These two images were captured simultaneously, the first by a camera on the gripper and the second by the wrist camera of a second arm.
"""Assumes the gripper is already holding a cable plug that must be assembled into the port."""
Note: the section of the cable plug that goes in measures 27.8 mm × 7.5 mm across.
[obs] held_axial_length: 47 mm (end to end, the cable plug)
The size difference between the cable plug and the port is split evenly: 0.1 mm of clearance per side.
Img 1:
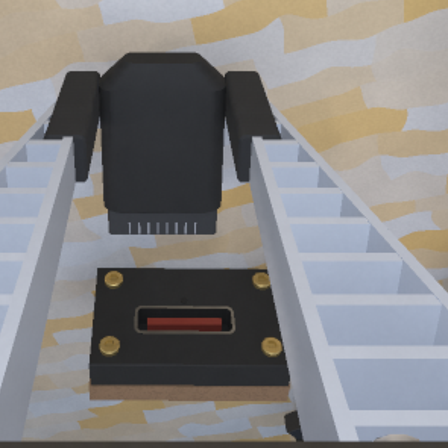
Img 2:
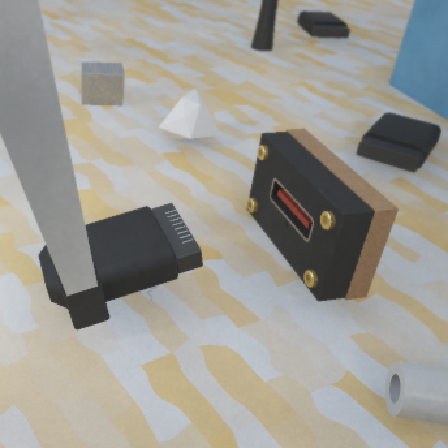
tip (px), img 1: (162, 226)
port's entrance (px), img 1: (184, 319)
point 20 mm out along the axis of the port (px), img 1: (187, 277)
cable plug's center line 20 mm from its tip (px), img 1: (162, 160)
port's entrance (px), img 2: (290, 208)
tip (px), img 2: (186, 232)
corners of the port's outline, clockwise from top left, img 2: (274, 179), (313, 221), (307, 240), (270, 197)
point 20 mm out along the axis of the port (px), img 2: (237, 213)
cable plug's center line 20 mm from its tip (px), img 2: (127, 251)
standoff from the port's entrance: 40.6 mm
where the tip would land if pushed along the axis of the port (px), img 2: (300, 221)
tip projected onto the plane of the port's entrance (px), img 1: (159, 317)
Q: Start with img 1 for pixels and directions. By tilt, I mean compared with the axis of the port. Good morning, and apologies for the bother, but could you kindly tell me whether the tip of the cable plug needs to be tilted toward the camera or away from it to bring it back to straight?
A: Away
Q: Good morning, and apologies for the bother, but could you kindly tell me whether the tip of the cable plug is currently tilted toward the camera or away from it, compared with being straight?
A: Toward
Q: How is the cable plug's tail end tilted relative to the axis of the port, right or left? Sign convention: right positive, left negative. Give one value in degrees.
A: -1.9
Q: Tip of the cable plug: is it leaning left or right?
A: Right.
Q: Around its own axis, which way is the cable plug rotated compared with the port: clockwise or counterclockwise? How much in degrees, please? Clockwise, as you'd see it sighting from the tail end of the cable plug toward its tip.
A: 0.5° clockwise
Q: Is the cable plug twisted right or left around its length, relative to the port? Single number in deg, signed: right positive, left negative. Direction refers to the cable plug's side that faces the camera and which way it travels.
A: -0.5
